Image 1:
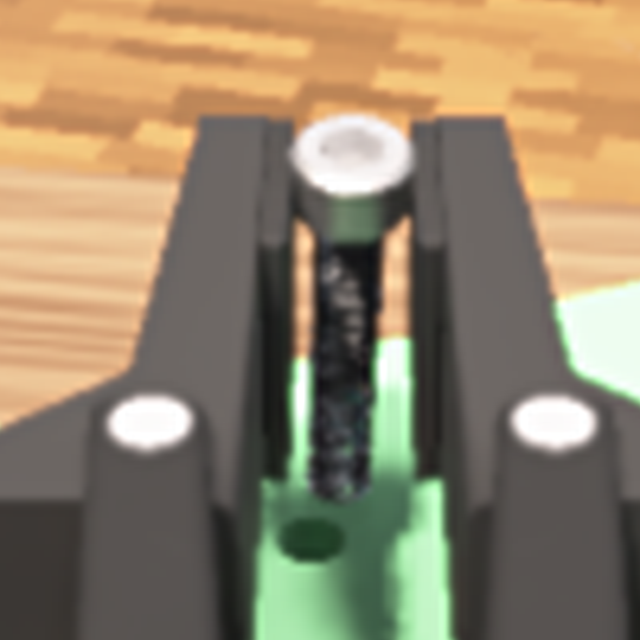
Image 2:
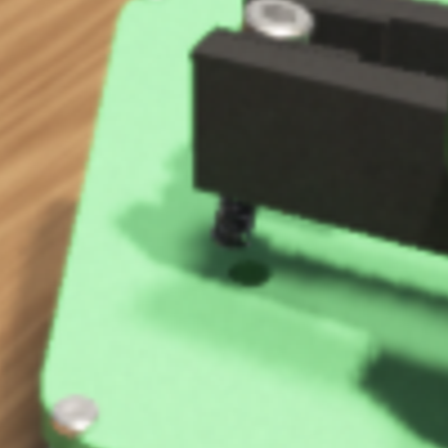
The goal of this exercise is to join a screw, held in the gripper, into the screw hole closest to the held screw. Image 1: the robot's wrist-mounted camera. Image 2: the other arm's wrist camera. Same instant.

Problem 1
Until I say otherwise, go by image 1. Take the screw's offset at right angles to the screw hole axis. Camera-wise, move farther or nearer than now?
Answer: Nearer
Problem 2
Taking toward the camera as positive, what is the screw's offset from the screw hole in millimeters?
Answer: -4 mm
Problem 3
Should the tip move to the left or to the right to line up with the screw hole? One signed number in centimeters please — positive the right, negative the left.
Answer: -0.2
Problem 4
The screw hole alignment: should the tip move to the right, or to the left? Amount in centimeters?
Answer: Left, 0.2 cm
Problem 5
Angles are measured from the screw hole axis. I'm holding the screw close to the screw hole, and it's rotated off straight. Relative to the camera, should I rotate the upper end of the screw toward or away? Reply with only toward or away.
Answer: away
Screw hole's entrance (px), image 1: (310, 540)
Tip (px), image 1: (338, 481)
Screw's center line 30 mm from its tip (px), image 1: (350, 216)
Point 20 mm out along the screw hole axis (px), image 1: (307, 353)
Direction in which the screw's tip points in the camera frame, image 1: [-0.04, 0.81, 0.59]
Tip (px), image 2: (230, 238)
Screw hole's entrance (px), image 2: (250, 273)
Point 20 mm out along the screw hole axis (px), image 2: (256, 153)
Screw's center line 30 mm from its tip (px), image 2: (269, 57)
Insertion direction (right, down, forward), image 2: [0.05, 0.86, 0.51]
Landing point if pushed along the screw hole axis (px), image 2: (229, 257)
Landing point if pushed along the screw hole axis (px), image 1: (338, 509)
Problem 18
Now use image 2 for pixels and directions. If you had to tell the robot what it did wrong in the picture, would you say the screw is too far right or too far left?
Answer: I'd say it's too far left.
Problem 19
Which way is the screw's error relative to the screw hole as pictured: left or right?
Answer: Left
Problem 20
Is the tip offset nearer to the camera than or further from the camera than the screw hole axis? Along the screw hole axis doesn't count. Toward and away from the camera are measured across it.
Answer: Further
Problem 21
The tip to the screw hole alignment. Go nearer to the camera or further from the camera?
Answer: Nearer
